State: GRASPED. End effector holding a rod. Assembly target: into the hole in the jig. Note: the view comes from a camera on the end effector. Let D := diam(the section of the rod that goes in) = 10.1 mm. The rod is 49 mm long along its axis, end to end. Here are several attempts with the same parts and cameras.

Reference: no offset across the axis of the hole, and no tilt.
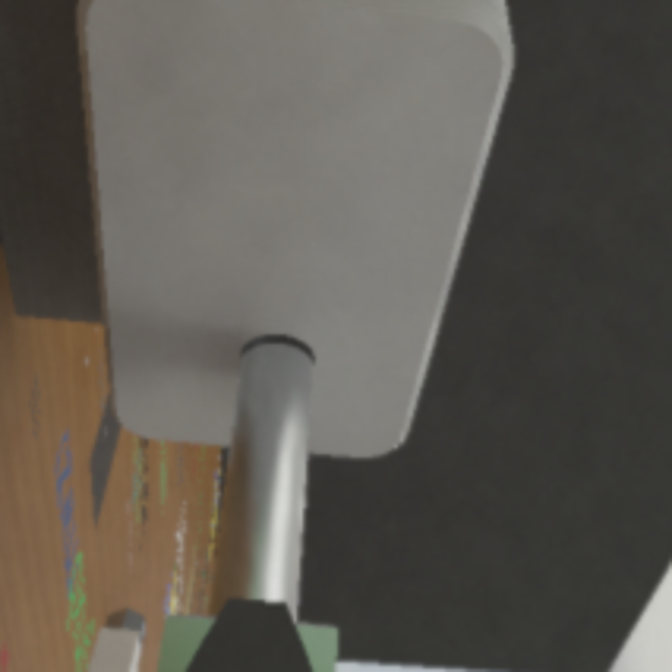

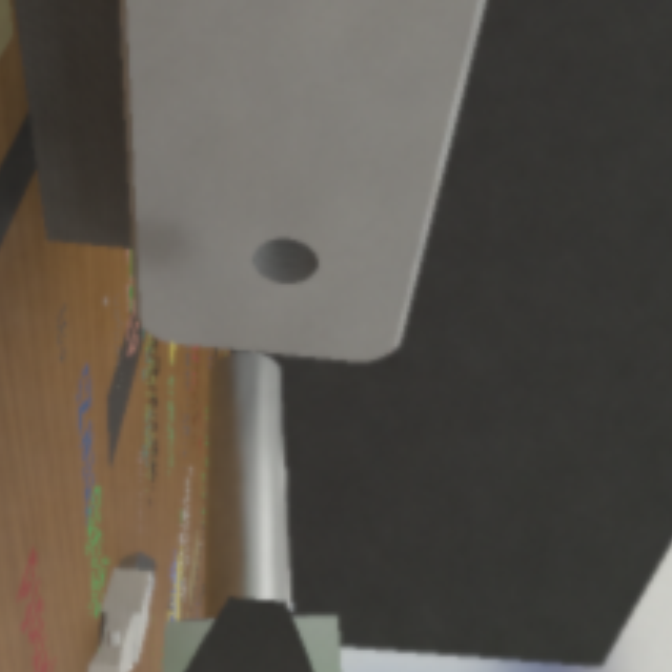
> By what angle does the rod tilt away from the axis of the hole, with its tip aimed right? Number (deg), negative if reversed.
-6.4
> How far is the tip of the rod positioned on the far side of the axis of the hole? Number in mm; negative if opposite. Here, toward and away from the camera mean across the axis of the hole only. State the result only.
-0.5
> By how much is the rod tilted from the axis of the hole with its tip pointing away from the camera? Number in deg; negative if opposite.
3.1
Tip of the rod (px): (244,375)
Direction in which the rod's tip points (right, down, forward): [-0.09, -0.67, 0.74]

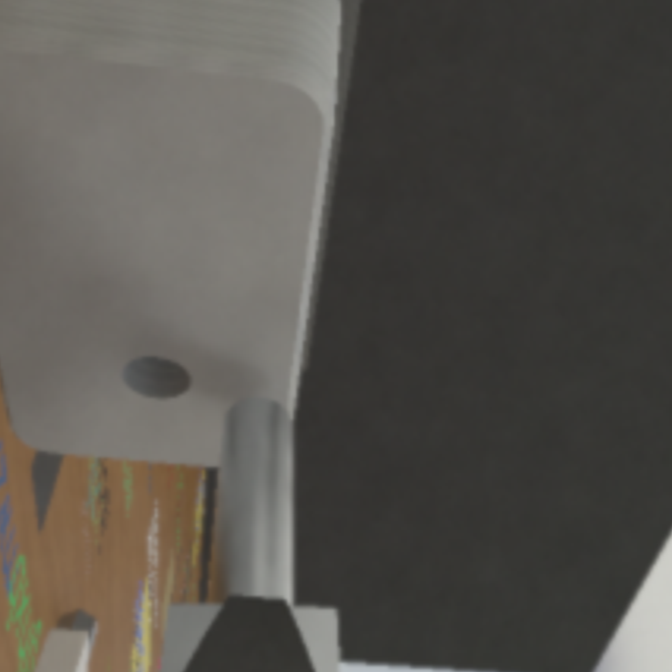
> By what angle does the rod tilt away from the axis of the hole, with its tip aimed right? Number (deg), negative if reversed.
-1.7
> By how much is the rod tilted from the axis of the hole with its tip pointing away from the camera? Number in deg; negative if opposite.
16.0
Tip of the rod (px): (257,424)
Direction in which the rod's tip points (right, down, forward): [-0.06, -0.48, 0.88]

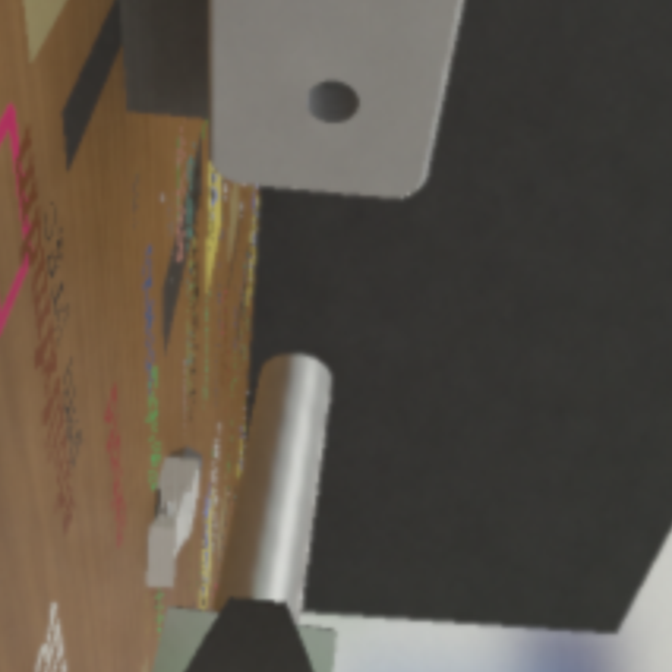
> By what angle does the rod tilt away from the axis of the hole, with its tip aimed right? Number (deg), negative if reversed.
4.0
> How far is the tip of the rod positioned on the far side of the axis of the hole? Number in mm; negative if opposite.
-3.7
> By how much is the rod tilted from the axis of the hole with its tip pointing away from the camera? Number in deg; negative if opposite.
2.9
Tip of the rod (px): (296,378)
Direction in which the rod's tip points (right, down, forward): [0.09, -0.65, 0.75]

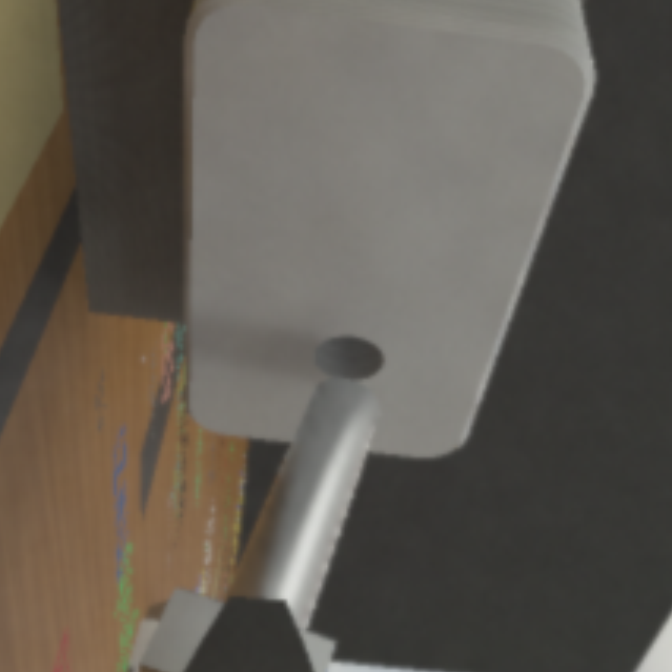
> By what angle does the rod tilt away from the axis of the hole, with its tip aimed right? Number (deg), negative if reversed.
12.6
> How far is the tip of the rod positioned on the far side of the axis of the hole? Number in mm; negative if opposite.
1.4
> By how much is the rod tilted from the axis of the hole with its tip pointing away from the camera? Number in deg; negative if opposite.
7.7
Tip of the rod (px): (346,403)
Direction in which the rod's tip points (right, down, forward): [0.26, -0.56, 0.79]

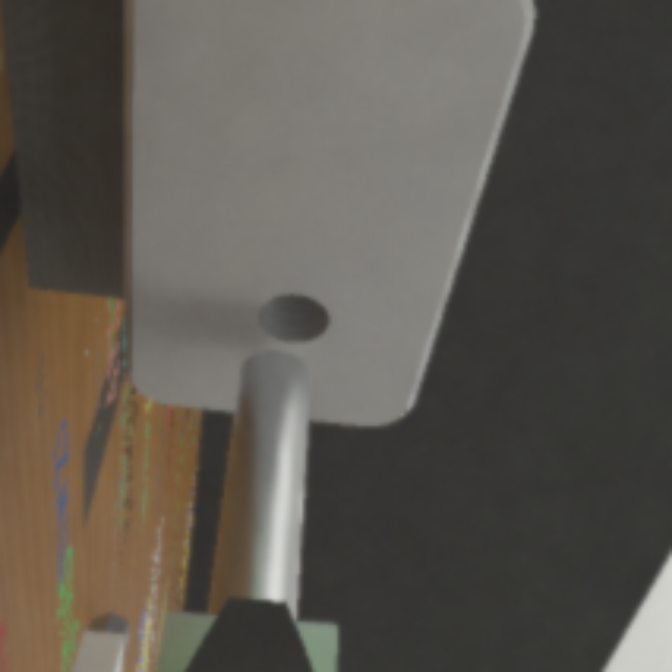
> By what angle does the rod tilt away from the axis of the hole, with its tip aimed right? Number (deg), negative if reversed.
0.0
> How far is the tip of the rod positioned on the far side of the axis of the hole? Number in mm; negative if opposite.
2.7
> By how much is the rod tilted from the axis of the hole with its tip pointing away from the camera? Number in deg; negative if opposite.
0.0
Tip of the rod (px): (275,374)
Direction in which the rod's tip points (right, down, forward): [0.02, -0.67, 0.74]

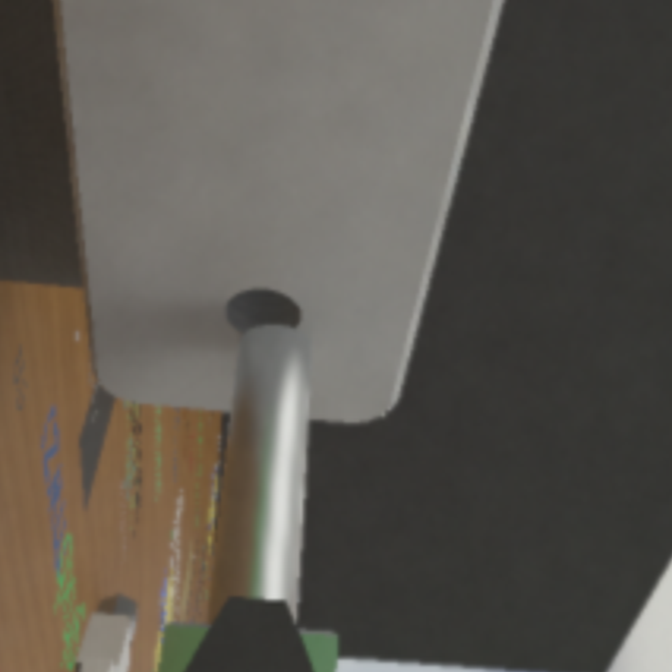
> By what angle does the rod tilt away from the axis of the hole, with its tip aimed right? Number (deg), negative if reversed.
-0.7
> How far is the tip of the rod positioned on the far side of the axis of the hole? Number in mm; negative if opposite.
2.7
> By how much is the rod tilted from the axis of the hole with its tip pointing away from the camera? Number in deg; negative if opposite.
-6.3
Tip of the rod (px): (276,345)
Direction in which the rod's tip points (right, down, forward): [0.02, -0.77, 0.64]

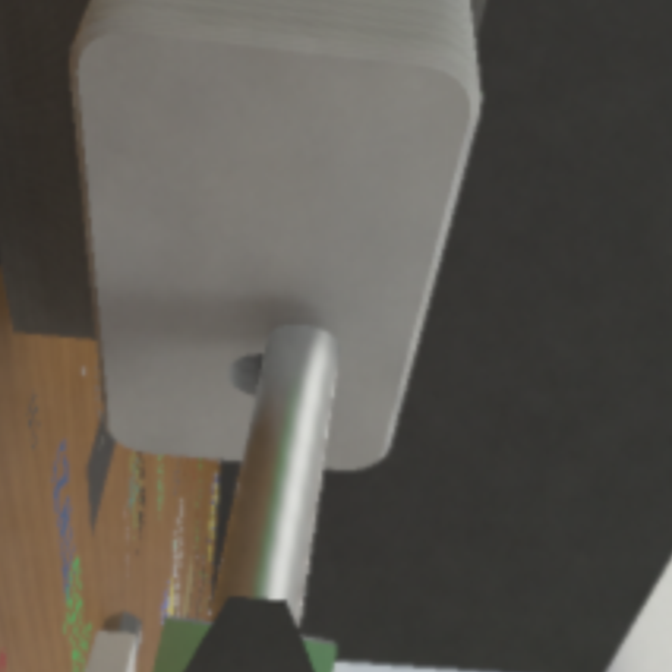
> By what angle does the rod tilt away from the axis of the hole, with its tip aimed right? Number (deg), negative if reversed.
4.8
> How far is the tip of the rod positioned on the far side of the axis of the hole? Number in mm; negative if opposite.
-13.0
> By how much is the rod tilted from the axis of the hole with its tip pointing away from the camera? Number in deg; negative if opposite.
-7.6
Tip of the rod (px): (304,345)
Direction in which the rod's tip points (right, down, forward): [0.12, -0.77, 0.62]
